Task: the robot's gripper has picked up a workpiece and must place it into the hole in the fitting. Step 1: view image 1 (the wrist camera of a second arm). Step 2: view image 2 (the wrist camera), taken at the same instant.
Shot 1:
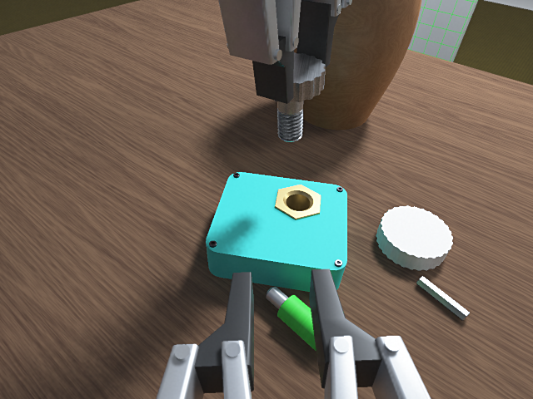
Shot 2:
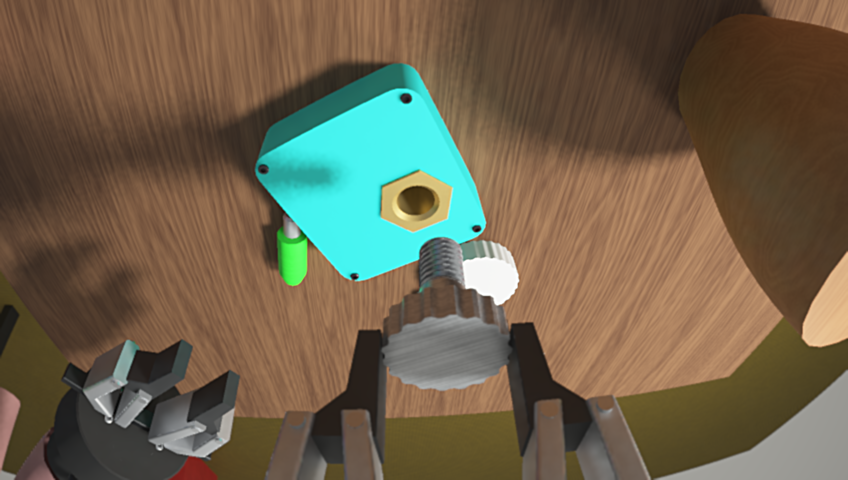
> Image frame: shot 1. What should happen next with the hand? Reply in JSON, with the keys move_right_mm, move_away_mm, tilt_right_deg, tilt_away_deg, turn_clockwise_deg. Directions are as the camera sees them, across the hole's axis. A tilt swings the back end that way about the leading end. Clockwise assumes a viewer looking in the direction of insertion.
{"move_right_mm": 10.9, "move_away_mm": -11.2, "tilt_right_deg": 4, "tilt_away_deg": 2, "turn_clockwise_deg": 0}
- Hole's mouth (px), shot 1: (298, 200)
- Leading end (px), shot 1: (290, 135)
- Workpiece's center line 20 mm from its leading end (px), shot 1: (290, 108)
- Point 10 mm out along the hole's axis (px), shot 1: (299, 189)
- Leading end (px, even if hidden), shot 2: (440, 251)
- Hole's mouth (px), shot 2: (416, 203)
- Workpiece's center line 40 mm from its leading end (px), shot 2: (446, 341)
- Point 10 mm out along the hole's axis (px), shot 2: (417, 218)
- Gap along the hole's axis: 45.6 mm
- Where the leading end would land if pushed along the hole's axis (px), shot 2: (427, 176)
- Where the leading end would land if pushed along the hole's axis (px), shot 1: (284, 188)

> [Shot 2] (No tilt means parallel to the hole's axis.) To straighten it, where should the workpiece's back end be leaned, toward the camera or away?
It should be leaned away from the camera.

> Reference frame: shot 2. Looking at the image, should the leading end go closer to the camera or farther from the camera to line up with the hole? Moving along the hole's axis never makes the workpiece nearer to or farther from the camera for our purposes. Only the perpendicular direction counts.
Farther

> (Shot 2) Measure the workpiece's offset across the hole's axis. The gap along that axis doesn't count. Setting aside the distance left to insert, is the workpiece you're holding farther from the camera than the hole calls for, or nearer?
Nearer

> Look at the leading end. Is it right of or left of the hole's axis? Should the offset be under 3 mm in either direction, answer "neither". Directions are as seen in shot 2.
Right

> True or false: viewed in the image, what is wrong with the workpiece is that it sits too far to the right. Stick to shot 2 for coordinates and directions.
True
